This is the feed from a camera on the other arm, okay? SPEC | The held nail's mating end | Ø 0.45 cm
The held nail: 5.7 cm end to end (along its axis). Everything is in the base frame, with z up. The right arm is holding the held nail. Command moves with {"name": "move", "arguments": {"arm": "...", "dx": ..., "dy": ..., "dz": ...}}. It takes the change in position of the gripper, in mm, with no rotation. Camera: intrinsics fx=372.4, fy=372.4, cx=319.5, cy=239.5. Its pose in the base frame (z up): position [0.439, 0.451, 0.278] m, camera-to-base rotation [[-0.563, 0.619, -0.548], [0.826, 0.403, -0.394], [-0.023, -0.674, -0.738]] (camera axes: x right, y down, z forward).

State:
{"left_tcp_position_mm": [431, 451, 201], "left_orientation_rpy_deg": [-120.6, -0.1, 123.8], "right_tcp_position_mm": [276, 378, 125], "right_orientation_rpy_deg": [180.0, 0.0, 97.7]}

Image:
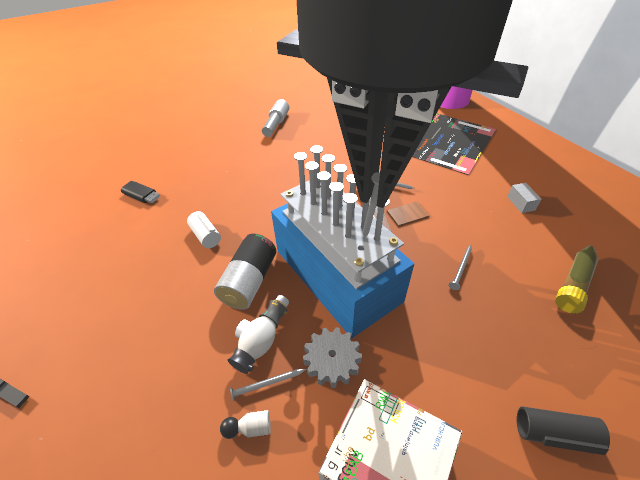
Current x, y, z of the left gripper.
[431, 451, 201]
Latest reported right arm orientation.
[180.0, 0.0, 97.7]
